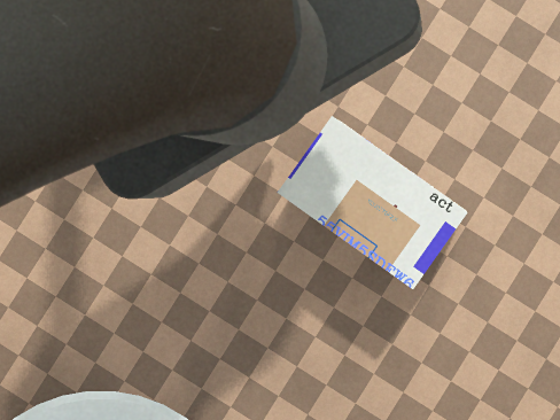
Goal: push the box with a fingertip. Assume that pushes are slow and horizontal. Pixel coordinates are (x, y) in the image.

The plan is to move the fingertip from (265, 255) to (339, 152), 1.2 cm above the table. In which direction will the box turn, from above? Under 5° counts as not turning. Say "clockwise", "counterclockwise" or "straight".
clockwise
